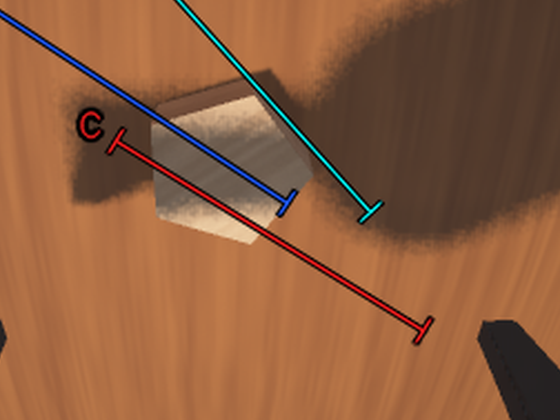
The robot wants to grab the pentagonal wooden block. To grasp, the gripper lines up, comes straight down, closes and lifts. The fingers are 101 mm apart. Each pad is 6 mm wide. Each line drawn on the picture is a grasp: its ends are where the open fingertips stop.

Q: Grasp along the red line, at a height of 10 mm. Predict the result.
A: A finger catches its edge, and pushes it aside.
